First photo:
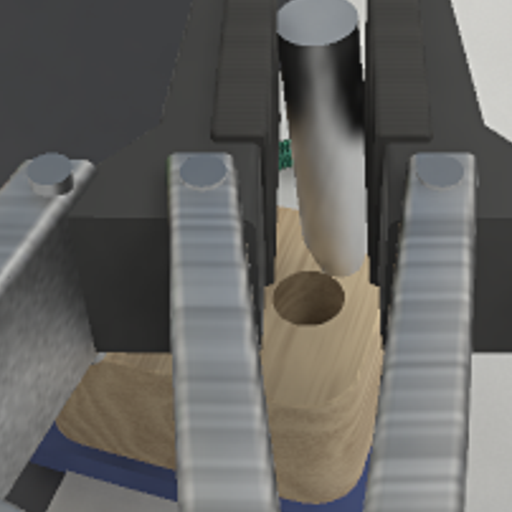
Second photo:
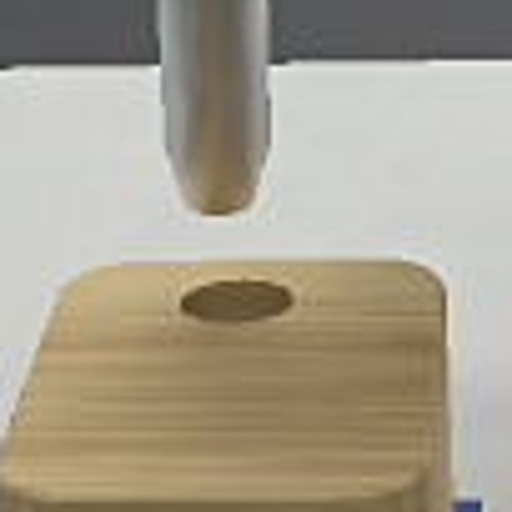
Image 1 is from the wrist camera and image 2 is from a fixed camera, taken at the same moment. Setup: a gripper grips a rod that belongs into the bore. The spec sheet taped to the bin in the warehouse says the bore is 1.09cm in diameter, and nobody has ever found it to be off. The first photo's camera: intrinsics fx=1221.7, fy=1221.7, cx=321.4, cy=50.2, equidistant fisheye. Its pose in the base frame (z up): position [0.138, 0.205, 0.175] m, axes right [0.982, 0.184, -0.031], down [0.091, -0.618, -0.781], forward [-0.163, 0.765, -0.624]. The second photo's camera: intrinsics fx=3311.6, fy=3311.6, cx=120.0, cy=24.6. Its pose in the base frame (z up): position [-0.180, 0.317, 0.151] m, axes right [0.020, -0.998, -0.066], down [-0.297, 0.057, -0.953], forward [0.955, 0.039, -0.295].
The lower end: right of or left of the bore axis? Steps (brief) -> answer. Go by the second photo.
Lower end at [219, 202], bore at [237, 301]
Gap along the axis ≈ 8.2 mm
Pushed straight in, it lands at [223, 282]
Its miss has a component of 12.0 px left
Scale that way ≈ 10.54 px/mm
Offset = 12.0 / 10.54 = 1.1 mm
Answer: Left

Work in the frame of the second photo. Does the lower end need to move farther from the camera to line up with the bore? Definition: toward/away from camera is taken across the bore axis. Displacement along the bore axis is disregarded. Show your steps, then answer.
The second photo: lower end at [219, 202], bore at [237, 301]
The first photo: lower end at [340, 259], bore at [308, 298]
Let g be the gap along the axis, d the offset away from the second photo's camera, and s the offset to the right in the second photo
s ≈ -1.1 mm
In the second photo it looks 9.4 mm out along the axis: 0.93 g + 0.38 d = 9.4
In the first photo it looks 5.0 mm across the axis (right is positive): 0.97 d - 0.23 s = 5.0
Solving: g = 8.1 mm, d = 4.9 mm
Answer: No

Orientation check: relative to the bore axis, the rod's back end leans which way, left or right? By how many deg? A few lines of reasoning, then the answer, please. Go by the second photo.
Lower end at [219, 202]
10 mm back along its center line: [215, 104]
If it were straight, that would be at [213, 102]
The difference has a component of 2.8 px right
At about 10.65 px/mm, that's 2.8 / 10.65 = 0.3 mm
Its back end leans asin(0.3 / 10) = 2° that way, so its lower end points left
Answer: 2 degrees right

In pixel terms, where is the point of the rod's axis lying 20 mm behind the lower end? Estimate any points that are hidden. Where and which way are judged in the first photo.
[330, 162]

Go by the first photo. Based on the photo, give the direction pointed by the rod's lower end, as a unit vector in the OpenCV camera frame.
[0.08, 0.77, 0.64]

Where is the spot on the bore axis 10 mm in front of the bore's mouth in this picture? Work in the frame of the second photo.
[231, 201]

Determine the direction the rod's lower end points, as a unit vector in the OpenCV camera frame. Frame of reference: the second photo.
[0.04, 0.94, 0.34]

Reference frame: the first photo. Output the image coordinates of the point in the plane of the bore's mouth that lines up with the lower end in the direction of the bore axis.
[341, 295]

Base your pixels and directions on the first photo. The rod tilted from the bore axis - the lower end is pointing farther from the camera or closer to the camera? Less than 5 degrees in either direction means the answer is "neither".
neither
